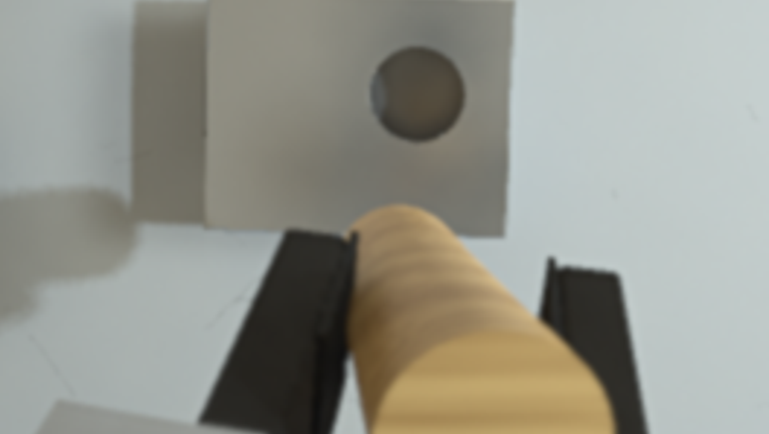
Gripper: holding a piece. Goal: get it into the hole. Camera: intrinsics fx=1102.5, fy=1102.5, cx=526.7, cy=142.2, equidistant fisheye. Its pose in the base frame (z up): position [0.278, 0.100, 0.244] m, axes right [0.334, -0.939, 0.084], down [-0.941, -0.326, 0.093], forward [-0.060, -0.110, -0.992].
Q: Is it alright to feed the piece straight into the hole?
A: Not yet. Swing the piece's tail end 7° left and 2° down in the image, pivoting on its leading end. Shift the piece 2 mm right and 23 mm up in the image. Then slide it straight in.
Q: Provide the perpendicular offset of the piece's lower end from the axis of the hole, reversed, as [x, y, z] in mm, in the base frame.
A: [22.5, 5.6, 0.0]
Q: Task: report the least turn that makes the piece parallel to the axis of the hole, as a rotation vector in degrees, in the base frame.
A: [-6, -4, 0]
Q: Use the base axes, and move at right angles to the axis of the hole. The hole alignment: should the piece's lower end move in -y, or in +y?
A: +y
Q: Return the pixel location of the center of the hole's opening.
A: [417, 95]
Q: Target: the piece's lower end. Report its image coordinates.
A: [398, 267]
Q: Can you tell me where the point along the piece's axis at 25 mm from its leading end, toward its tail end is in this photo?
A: [414, 299]
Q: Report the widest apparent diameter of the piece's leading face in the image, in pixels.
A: 124
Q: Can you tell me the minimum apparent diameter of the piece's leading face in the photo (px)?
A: 122
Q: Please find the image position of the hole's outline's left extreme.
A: [368, 95]
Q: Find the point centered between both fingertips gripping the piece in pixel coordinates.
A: [443, 321]
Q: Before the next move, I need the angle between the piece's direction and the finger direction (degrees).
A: 20
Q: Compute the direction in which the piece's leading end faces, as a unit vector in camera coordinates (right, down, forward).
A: [-0.20, -0.05, 0.98]
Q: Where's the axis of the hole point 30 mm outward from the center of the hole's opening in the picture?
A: [414, 103]
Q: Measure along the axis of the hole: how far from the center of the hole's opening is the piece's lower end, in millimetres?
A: Can't tell exactly from nearly end-on: probably 40 to 63 mm. A side view would help.
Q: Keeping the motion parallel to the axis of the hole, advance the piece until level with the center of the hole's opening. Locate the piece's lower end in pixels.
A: [406, 210]
